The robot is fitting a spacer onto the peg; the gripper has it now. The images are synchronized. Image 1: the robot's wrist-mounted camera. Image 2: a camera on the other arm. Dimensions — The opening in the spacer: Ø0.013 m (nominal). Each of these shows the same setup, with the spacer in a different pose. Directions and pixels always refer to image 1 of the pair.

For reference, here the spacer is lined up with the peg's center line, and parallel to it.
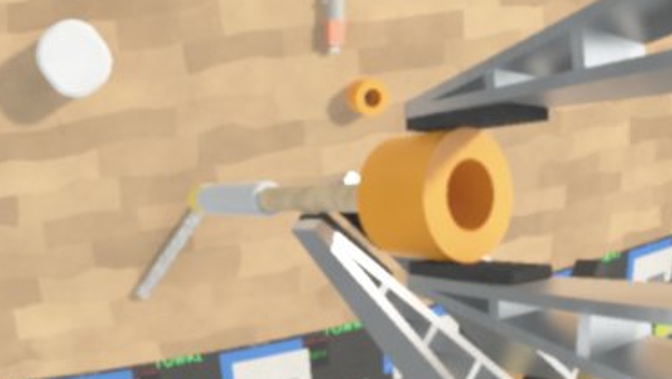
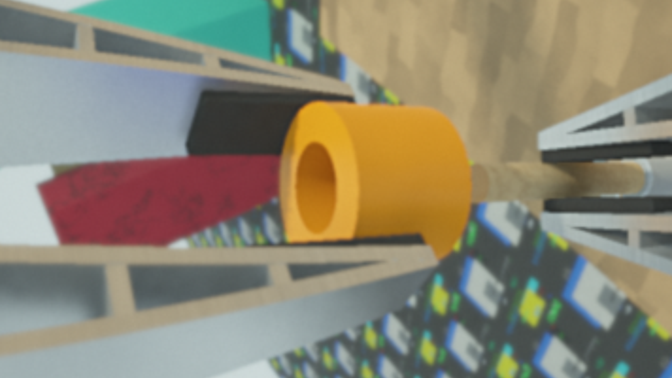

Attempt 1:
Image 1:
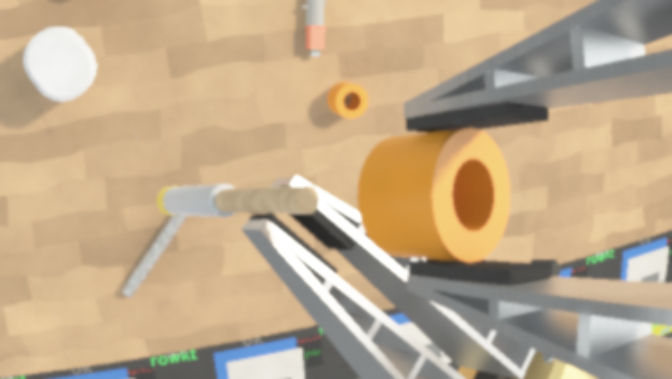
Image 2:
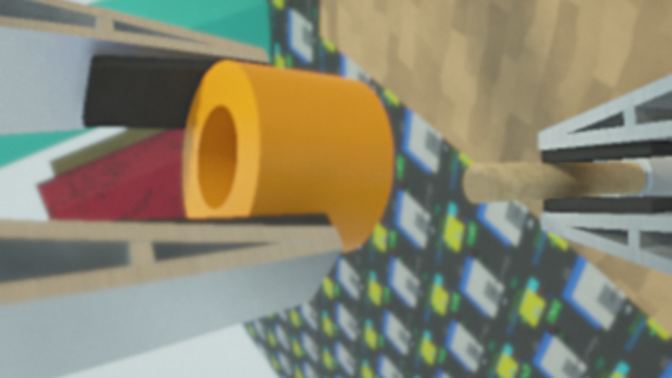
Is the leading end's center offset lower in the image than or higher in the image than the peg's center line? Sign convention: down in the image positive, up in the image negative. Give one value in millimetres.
0
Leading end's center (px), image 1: [399, 196]
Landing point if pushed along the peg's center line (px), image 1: [323, 197]

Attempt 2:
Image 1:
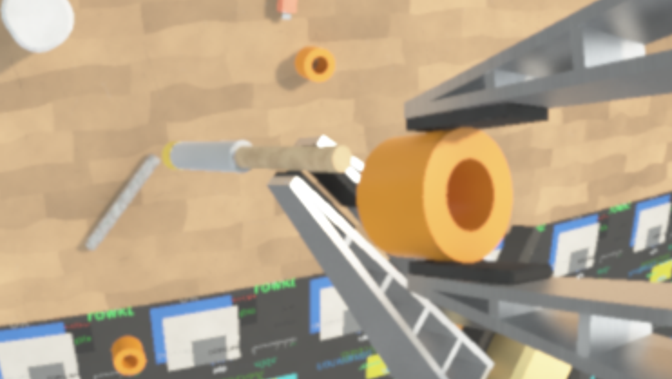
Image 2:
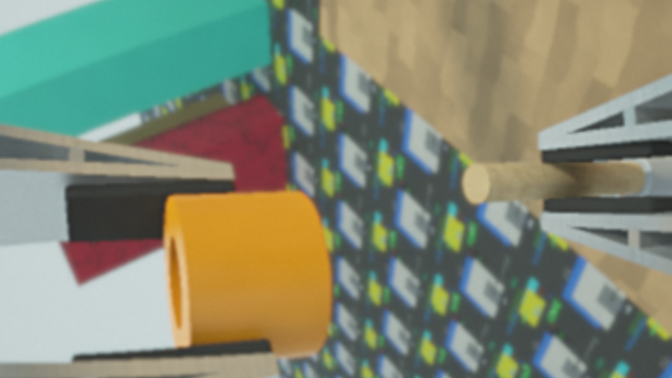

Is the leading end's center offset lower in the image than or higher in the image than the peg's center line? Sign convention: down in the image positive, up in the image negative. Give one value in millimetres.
8
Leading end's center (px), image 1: [402, 196]
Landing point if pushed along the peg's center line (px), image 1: [308, 189]
